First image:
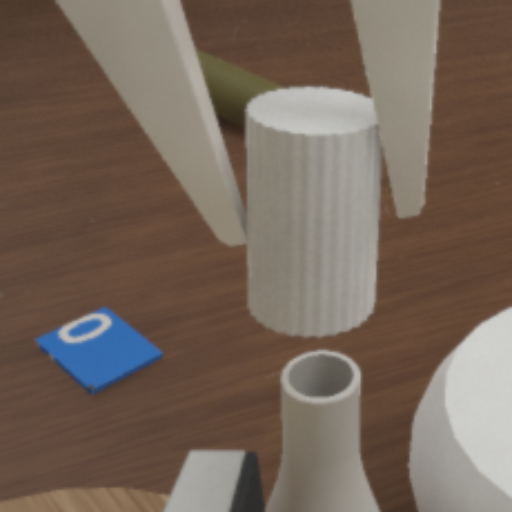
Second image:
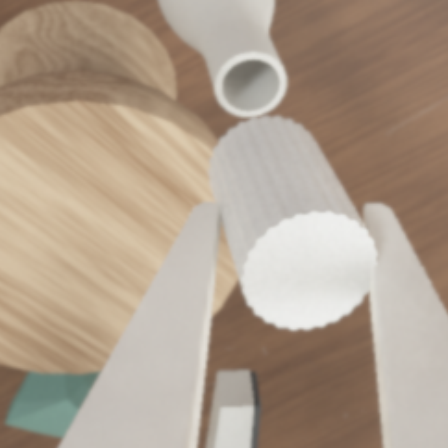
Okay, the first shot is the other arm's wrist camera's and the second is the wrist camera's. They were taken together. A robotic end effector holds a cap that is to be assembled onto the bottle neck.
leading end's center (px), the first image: (311, 302)
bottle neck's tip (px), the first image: (321, 375)
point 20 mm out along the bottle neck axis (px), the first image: (320, 280)
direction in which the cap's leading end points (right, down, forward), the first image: [-0.09, 0.91, 0.41]
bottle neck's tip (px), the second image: (251, 85)
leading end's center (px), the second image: (264, 167)
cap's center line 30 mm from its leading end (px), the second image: (307, 264)
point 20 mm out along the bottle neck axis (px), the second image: (271, 141)
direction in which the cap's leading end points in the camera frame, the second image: [-0.22, -0.44, 0.87]
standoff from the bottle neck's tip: 20 mm
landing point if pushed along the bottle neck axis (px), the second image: (245, 111)
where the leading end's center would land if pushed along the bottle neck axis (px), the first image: (312, 397)
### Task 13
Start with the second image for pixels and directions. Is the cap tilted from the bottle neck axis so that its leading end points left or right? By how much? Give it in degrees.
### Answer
left, 3 degrees
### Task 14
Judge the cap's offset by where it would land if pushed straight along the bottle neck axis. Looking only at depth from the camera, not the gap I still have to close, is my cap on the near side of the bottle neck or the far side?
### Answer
It's on the far side.
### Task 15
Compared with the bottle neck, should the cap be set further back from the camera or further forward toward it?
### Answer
Further forward
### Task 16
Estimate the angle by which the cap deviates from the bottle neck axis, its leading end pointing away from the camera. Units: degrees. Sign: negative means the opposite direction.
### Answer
5
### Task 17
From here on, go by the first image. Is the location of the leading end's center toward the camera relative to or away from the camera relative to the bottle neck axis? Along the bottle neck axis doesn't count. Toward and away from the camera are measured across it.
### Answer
toward
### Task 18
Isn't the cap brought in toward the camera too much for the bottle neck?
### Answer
Yes
